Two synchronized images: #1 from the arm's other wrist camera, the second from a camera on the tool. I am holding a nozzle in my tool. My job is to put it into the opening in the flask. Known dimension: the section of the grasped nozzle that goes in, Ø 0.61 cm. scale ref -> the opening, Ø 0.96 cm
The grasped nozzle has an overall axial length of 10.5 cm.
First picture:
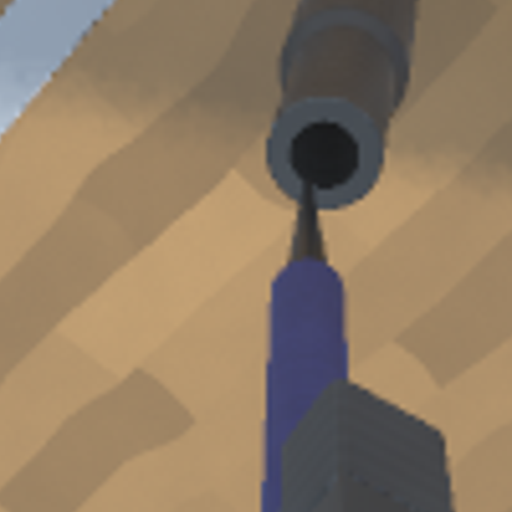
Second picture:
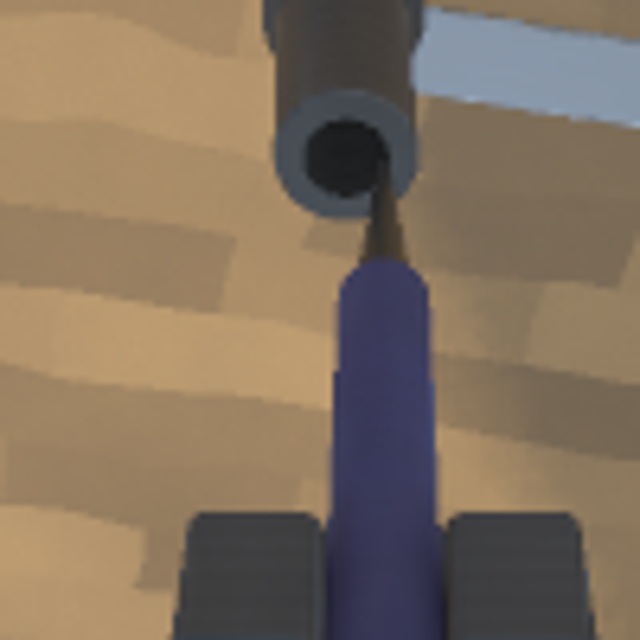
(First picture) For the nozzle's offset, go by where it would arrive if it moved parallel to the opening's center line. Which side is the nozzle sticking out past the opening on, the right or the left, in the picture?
left
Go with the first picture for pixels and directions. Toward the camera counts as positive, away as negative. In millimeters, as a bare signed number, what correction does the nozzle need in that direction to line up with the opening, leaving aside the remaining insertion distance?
4
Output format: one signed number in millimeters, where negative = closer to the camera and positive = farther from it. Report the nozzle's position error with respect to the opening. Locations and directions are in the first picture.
4
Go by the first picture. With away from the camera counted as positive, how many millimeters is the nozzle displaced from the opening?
4 mm
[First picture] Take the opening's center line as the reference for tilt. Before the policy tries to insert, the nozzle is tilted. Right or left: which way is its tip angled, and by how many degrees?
Left, 6 degrees
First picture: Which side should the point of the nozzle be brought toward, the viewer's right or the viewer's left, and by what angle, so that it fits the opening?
The viewer's right, 6°
